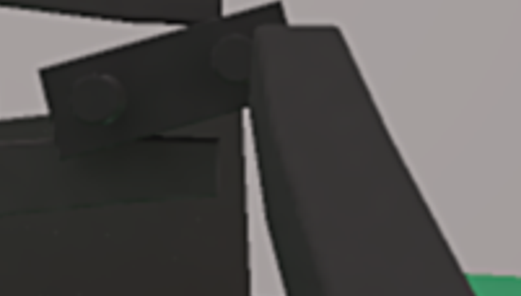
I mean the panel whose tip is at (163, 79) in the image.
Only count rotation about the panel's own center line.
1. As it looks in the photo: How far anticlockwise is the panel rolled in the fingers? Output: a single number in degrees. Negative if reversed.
+17
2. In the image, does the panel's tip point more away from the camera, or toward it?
Toward
